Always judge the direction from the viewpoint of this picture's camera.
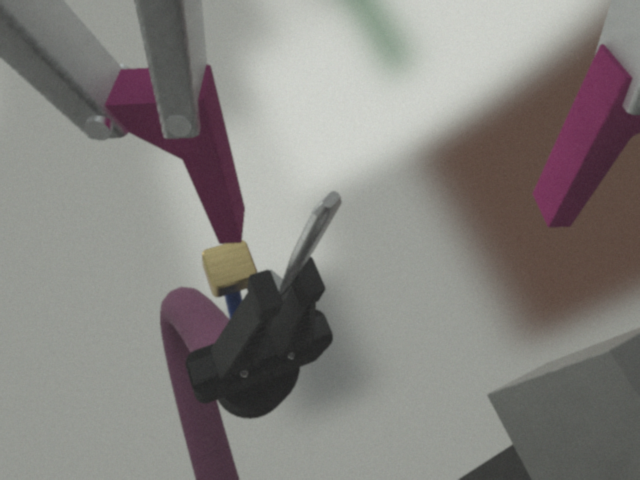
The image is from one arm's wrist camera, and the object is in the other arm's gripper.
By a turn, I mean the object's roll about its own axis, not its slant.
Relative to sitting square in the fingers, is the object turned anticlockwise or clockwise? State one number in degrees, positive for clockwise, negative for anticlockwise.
-29.9
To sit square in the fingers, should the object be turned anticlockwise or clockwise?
clockwise
